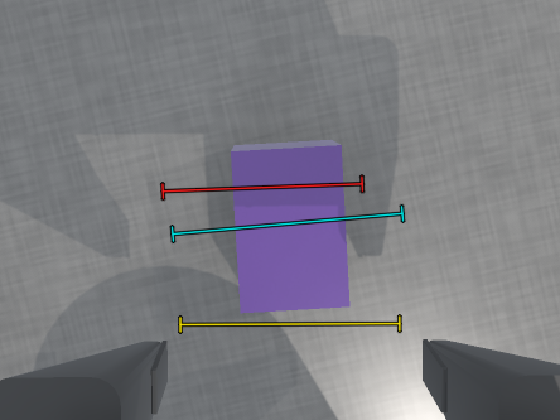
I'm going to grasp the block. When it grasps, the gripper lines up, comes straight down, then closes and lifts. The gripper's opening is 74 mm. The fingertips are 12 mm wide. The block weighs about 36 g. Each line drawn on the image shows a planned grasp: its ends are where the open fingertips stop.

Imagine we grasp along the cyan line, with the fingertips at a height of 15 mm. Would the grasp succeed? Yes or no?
Yes
